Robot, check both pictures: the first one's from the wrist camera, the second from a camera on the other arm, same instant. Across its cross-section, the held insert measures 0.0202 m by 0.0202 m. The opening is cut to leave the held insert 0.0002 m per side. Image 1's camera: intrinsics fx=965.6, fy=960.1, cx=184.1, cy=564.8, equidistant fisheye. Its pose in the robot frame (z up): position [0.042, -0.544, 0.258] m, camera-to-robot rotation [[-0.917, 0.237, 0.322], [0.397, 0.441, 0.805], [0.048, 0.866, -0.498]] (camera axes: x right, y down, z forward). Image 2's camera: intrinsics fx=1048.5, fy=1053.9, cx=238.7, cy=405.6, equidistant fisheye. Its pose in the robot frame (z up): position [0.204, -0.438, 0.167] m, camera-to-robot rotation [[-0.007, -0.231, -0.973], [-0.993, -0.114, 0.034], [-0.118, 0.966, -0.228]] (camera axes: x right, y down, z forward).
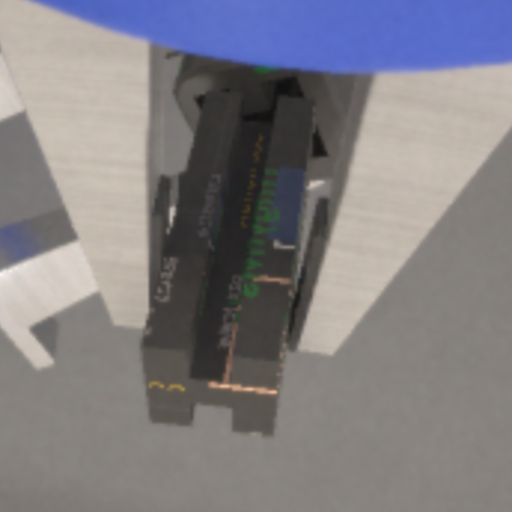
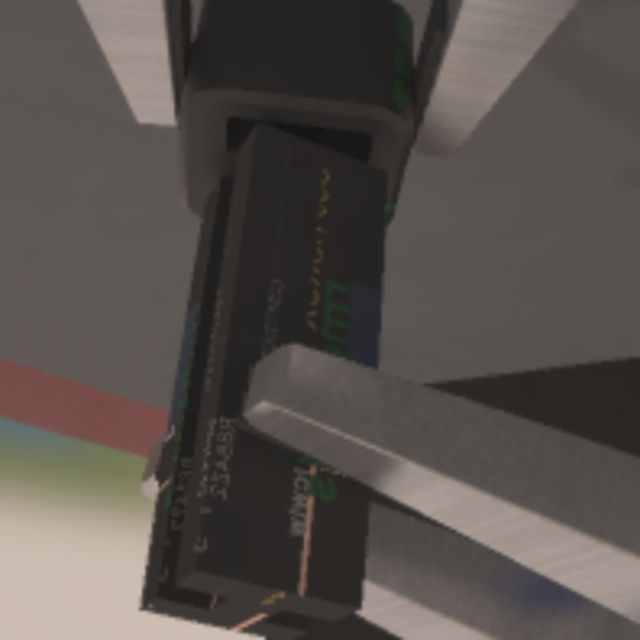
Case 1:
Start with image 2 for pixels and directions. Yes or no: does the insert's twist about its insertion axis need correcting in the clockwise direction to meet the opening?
No
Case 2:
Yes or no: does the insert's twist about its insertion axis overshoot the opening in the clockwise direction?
Yes
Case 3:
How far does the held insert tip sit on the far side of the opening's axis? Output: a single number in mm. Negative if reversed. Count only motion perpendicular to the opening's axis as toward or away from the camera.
-0.1
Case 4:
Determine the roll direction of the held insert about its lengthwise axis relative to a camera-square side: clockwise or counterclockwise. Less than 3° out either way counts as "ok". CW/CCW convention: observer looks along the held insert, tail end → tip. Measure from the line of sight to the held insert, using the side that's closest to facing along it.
Clockwise
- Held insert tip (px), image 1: (260, 135)
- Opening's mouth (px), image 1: (262, 126)
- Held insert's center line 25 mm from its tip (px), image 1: (243, 222)
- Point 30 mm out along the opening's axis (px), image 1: (242, 230)
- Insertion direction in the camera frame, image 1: [0.17, -0.90, 0.41]
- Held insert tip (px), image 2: (293, 186)
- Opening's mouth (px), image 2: (295, 171)
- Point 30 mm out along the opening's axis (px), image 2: (275, 346)
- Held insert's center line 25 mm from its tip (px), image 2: (277, 332)
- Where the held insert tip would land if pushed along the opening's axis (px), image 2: (295, 171)
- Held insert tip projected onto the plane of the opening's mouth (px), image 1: (261, 126)
